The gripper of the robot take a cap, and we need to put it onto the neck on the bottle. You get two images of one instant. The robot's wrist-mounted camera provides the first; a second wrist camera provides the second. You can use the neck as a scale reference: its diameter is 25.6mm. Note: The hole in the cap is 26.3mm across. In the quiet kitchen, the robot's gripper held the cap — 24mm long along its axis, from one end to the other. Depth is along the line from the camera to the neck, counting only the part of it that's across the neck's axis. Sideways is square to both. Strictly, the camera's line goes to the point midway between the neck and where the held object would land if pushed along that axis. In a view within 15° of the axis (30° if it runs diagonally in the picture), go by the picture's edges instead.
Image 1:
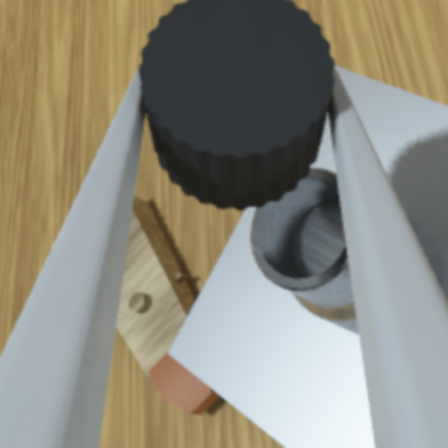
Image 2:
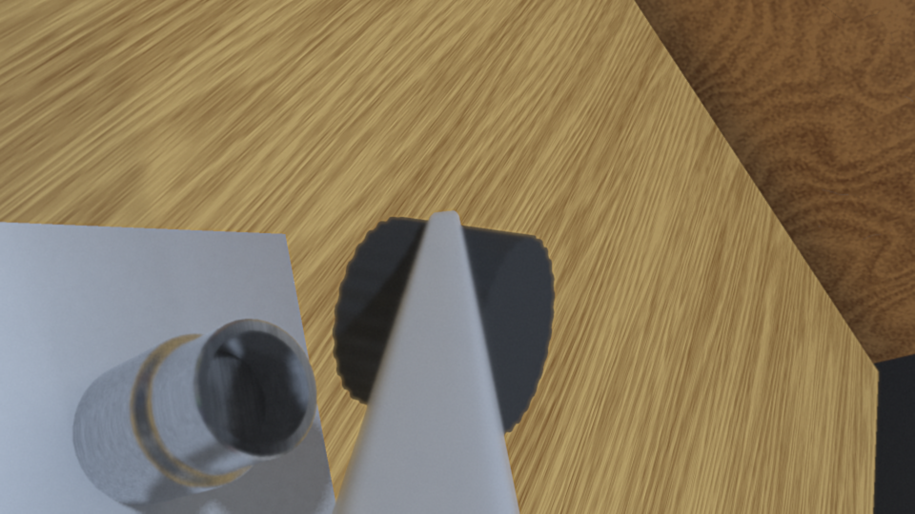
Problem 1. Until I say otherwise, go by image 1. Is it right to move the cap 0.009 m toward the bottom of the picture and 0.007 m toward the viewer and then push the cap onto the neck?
Not yet. Swing the cap's rear end 19.0° toward the bottom of the picture and 24.9° away from the viewer, pivoting on its leading end. Then make that move, and guide it straight on.
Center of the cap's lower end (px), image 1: (236, 128)
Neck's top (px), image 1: (303, 226)
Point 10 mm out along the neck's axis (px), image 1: (279, 212)
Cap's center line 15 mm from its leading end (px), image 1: (236, 91)
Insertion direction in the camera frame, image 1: [0.52, 0.45, 0.73]
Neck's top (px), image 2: (260, 387)
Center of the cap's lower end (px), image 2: (386, 310)
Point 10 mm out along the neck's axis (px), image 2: (293, 374)
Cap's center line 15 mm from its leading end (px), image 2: (466, 326)
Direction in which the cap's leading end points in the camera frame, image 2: [-0.89, -0.14, 0.43]
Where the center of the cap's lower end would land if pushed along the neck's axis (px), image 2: (296, 348)
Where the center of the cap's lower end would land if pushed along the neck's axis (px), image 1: (300, 173)
